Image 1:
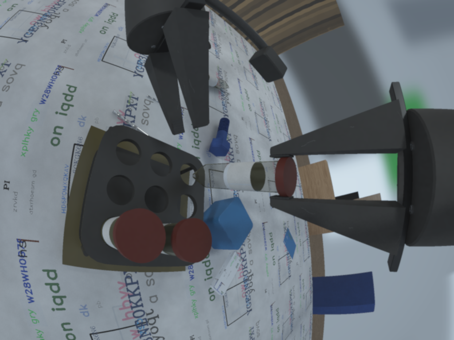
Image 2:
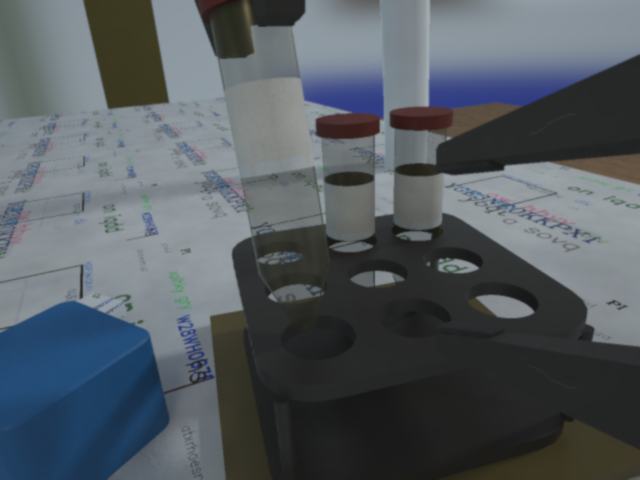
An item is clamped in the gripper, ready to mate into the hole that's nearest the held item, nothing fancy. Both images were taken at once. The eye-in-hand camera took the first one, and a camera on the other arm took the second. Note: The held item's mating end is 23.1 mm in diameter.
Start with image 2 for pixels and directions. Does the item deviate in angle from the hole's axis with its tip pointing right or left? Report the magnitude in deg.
Right, 6 deg
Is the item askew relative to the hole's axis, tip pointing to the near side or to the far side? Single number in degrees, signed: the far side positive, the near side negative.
-13
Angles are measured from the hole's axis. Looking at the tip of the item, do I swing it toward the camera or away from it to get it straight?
Away
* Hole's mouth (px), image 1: (189, 173)
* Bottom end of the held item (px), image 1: (194, 175)
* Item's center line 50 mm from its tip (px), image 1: (231, 176)
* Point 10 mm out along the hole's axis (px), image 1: (195, 171)
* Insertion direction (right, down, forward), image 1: [-0.75, 0.25, 0.62]
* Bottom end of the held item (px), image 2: (305, 327)
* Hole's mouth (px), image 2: (318, 335)
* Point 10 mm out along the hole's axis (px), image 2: (316, 310)
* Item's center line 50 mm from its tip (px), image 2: (278, 175)
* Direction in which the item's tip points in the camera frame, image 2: [0.16, 0.97, 0.19]
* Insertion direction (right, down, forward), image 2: [0.05, 0.91, 0.41]
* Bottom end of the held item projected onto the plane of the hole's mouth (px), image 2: (305, 335)
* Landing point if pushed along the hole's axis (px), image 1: (192, 176)
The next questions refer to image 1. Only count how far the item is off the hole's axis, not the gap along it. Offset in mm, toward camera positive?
-2.4 mm
